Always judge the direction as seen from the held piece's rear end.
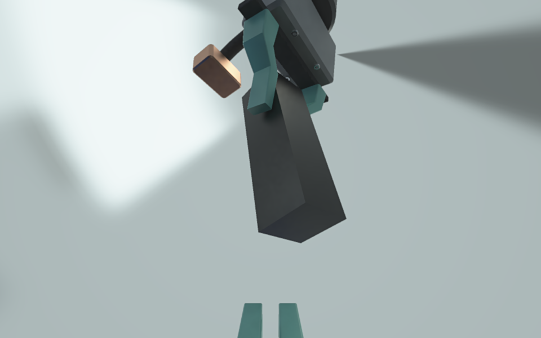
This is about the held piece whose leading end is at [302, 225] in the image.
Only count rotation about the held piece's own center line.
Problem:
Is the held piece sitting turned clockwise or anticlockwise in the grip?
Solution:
Clockwise
